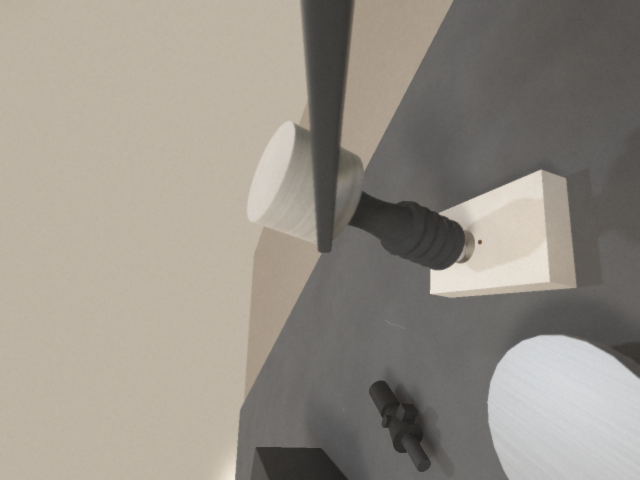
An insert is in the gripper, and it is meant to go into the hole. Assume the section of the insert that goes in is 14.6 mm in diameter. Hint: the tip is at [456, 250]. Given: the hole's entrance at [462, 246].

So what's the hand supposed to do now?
Swing the insert's tail end 7° toward the bottom of the picture and 9° to the far side, pivoting on its tip. Shift the insert 2.3 mm toward the top of the picture and 1.0 mm to the far side. Then push it straight in.

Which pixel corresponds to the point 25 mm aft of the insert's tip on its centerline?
[415, 233]

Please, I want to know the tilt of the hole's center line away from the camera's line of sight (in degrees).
50

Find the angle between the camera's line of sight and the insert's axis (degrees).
42

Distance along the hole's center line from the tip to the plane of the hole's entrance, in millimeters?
3.4 mm

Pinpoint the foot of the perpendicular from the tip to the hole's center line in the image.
[455, 245]

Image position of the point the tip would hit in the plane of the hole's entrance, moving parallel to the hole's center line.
[462, 252]

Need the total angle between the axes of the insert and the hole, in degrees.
11
